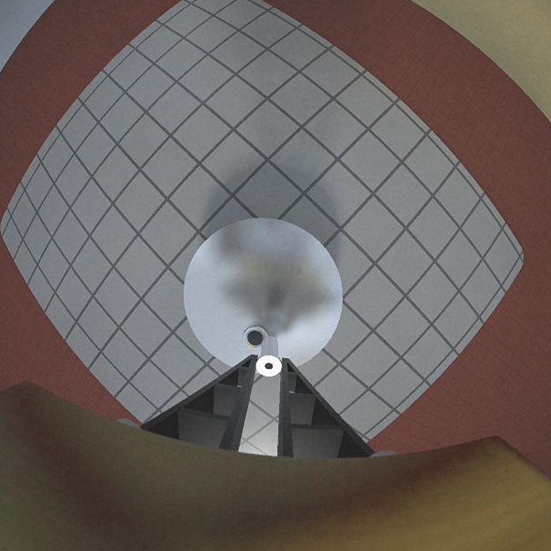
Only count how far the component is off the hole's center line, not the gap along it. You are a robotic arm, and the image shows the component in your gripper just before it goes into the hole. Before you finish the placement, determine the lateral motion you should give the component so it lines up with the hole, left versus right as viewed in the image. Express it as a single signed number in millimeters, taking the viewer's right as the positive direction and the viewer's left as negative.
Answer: -7 mm

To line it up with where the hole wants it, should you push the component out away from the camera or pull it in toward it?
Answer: Push out

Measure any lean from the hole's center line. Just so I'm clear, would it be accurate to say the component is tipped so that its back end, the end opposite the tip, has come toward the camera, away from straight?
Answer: No

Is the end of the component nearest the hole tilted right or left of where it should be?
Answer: left

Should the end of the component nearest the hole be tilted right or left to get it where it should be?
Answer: right
